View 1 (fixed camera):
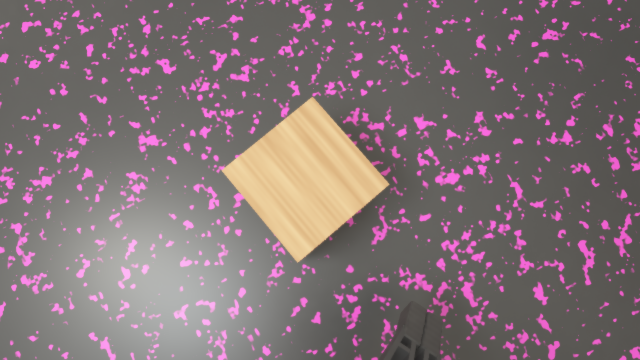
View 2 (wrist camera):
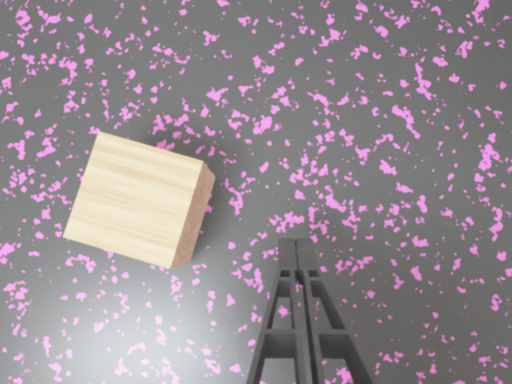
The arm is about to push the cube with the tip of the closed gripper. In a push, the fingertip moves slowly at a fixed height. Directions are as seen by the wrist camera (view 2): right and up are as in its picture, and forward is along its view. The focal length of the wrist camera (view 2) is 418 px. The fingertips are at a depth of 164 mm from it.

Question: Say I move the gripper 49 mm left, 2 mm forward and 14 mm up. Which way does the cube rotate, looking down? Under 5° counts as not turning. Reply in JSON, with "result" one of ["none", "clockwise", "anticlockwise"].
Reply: {"result": "none"}

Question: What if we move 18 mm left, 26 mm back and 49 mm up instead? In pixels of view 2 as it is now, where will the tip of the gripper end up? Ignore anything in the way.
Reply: (248, 107)

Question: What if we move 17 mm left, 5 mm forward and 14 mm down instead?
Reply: (251, 279)

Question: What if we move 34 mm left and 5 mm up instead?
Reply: (208, 233)
